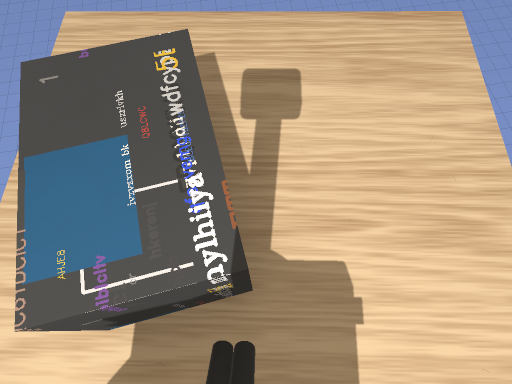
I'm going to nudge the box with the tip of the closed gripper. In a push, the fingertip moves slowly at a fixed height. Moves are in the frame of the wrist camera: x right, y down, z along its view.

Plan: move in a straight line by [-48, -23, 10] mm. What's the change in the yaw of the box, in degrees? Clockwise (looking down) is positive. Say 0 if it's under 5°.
15
